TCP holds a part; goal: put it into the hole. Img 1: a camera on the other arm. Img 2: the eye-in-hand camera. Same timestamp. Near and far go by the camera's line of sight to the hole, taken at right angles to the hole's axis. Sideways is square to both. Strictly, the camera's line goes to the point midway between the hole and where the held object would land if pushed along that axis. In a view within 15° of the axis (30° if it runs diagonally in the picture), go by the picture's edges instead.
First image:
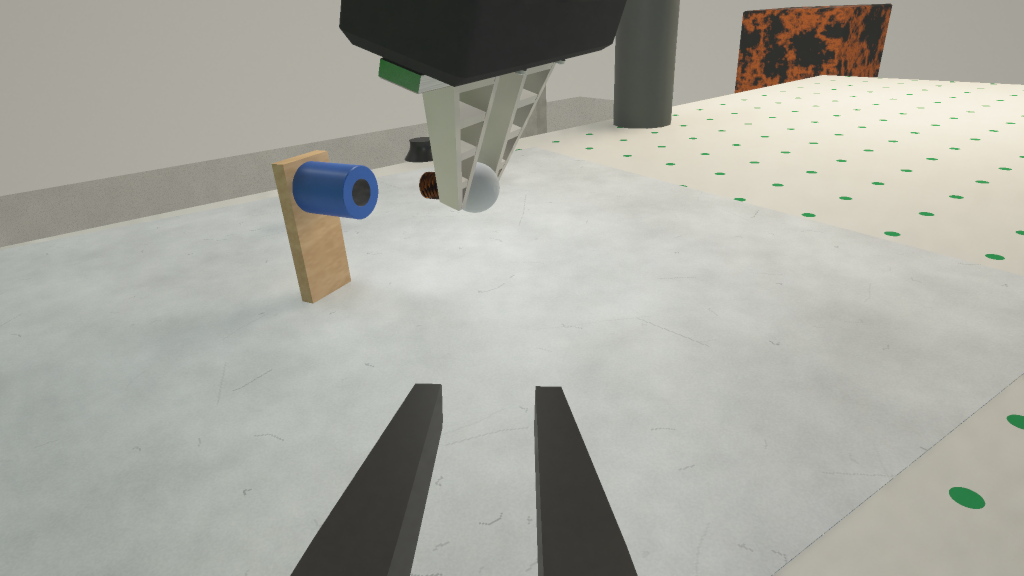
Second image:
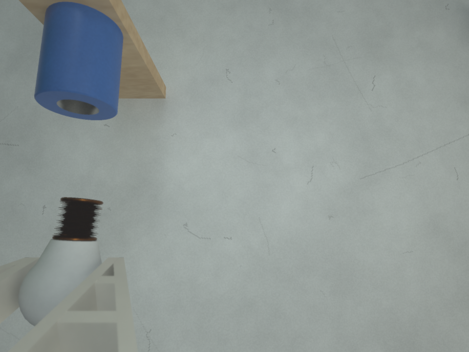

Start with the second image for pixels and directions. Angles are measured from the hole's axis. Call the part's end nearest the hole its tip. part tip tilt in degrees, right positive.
5
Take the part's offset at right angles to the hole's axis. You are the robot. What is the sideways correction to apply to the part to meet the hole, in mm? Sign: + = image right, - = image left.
-3.7 mm
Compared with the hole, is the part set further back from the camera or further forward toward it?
Further forward
